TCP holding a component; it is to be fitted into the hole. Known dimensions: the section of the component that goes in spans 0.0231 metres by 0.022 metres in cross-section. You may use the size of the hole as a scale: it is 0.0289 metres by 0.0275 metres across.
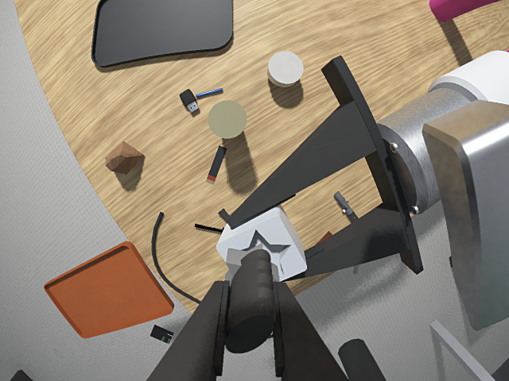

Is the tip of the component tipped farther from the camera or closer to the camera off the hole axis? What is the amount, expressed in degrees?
Closer, 7 degrees

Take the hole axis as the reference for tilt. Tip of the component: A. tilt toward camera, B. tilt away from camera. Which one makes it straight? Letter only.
B

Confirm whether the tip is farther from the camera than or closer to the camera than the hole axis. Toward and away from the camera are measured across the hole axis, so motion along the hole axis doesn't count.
Closer

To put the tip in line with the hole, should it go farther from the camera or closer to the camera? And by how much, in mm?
Farther, 2.9 mm

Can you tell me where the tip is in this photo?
(249, 262)

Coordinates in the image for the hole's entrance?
(262, 258)

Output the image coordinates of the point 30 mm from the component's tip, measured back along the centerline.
(248, 318)

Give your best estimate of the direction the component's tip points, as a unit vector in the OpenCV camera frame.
[0.00, -0.39, 0.92]

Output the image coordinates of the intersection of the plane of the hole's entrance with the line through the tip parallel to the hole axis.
(251, 251)

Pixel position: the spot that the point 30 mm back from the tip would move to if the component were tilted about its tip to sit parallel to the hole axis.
(241, 309)

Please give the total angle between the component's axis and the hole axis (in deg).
9 degrees
